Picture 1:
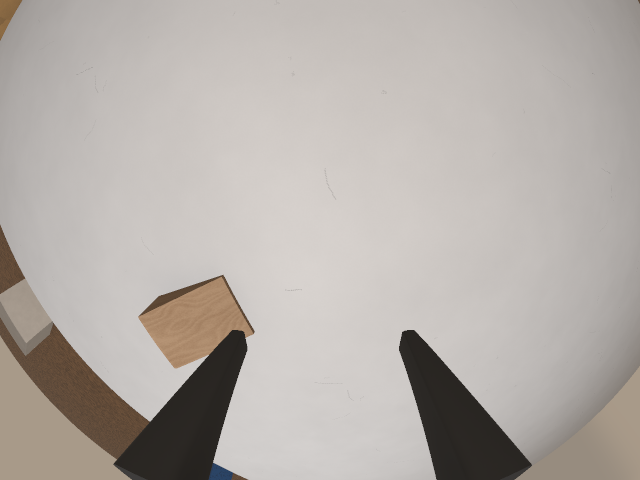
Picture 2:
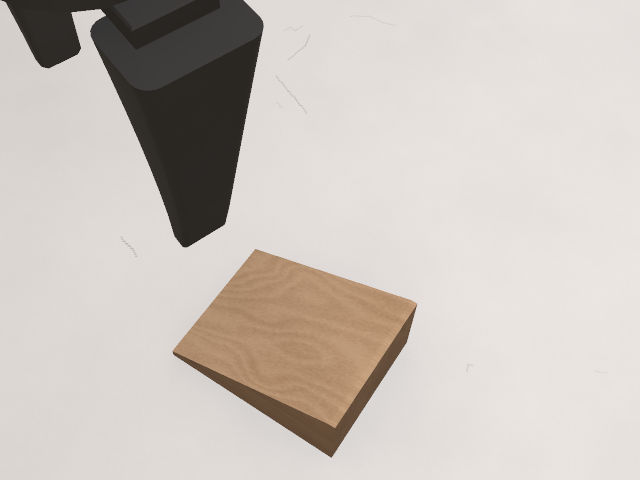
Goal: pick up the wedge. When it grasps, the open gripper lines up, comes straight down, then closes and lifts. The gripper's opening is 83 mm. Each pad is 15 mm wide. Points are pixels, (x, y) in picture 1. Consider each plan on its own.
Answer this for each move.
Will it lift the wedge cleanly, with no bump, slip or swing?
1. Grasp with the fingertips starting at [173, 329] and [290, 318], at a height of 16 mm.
No
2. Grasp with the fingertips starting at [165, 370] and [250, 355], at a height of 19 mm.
No
